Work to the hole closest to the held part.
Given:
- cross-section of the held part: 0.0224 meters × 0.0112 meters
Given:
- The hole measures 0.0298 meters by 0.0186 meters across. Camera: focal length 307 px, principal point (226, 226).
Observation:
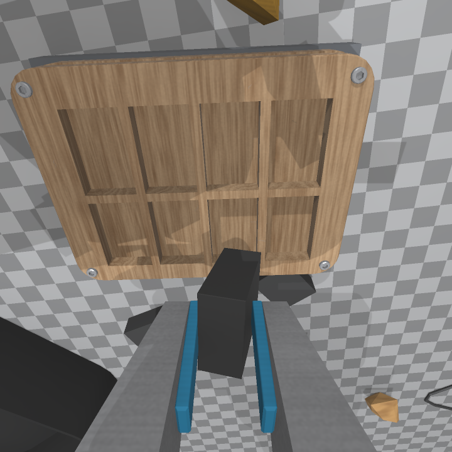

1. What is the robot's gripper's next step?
Swing the held part's tail end 13° right and 14° away from the camera, pivoting on its leading end. Twist it 2° counterclockwise, as seen from its tail end. Then push it straight in.
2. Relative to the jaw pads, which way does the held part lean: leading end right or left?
right
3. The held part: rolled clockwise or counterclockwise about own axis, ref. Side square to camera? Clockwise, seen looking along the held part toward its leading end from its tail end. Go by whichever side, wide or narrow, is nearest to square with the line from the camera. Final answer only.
counterclockwise
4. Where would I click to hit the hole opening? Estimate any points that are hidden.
(233, 232)
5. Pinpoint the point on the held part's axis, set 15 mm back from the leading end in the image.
(230, 310)
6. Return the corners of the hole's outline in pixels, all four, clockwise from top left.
(207, 199), (258, 197), (257, 261), (212, 262)
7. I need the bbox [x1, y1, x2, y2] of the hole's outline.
[207, 197, 258, 262]
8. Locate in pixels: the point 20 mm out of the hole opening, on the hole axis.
(235, 266)
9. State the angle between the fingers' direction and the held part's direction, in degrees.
16
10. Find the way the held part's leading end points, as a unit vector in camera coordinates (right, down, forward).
[0.23, -0.33, 0.91]
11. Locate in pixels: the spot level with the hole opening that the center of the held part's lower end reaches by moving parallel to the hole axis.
(237, 232)
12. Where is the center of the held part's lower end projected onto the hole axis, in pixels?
(235, 282)
